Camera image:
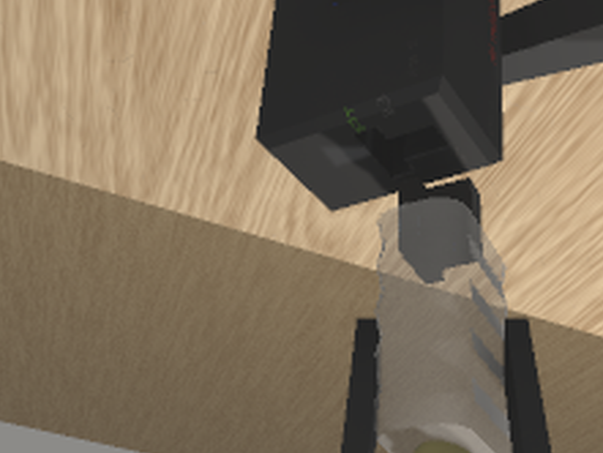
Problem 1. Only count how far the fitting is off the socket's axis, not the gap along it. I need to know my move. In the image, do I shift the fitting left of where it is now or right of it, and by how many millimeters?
Left of it, 7.0 mm

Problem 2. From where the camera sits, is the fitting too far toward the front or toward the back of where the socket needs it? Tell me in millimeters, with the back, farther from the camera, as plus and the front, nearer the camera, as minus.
+12.2 mm

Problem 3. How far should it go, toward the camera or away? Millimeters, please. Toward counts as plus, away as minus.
+12.2 mm
